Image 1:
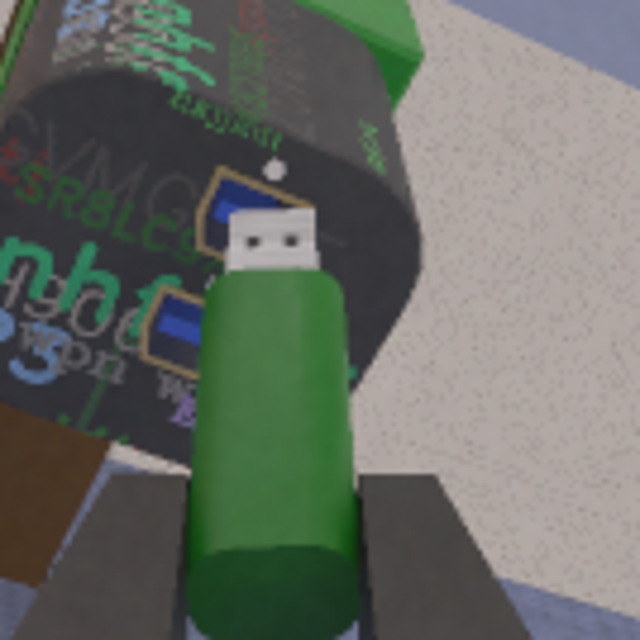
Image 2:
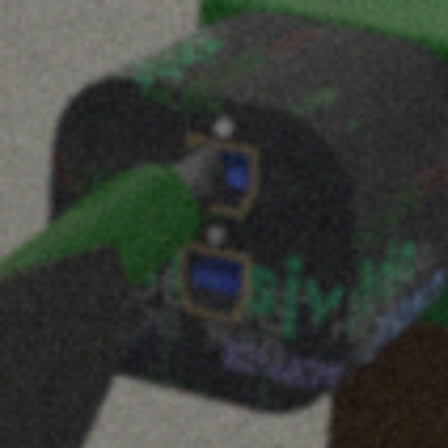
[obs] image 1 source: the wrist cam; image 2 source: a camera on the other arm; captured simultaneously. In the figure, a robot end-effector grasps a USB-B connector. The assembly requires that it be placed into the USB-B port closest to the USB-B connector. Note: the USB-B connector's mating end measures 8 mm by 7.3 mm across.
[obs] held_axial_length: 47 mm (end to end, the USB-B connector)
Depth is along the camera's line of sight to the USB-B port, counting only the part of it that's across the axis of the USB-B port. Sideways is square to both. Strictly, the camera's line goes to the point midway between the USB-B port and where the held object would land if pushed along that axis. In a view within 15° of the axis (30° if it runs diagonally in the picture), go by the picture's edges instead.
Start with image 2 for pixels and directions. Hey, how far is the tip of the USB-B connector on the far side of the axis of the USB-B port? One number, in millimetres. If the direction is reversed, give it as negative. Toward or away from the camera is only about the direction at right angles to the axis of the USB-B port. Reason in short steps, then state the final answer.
Image 2: tip at (200, 173), USB-B port at (220, 177)
Image 1: tip at (274, 241), USB-B port at (246, 224)
Let g be the gap along the axis, d the offset away from image 2's camera, and s the offset downward in image 2
s ≈ -1.8 mm
In image 2 it looks 1.9 mm out along the axis: 0.53 g + 0.85 d = 1.9
In image 1 it looks 2.6 mm across the axis (right is positive): -0.97 d + 0.22 s = 2.6
Solving: g = 8.5 mm, d = -3.1 mm
So: -3.1
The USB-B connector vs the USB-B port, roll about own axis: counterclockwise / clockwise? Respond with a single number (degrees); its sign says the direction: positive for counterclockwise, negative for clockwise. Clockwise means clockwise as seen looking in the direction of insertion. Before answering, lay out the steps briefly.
Across its tip, its midline runs from (189, 146) to (212, 199)
Matched to the USB-B port, that would run from (201, 146) to (200, 199)
So it's rolled about 29° counterclockwise
So: 29
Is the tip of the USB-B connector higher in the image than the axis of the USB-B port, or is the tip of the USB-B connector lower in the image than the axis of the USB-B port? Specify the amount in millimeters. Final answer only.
Higher, 1.8 mm
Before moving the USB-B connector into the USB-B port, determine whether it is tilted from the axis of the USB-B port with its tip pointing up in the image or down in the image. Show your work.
Tip at (200, 173)
20 mm back along its center line: (121, 233)
If it were straight, that would be at (121, 220)
The difference has a component of 11.3 px down in the image
At about 8.46 px/mm, that's 11.3 / 8.46 = 1.3 mm
Its back end leans asin(1.3 / 20) = 4° that way, so its tip points up in the image
So: Up
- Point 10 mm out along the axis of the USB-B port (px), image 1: (248, 272)
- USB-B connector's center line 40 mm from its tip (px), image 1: (273, 530)
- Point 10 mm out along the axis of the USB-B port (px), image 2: (184, 199)
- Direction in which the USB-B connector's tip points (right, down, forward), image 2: [0.37, -0.24, 0.90]
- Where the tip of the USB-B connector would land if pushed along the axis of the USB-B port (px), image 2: (231, 154)
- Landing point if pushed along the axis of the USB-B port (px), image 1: (272, 202)
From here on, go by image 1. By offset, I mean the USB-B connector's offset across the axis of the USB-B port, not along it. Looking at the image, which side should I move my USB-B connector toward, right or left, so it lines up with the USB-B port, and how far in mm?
Left, 2.7 mm
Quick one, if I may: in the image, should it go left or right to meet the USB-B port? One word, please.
left
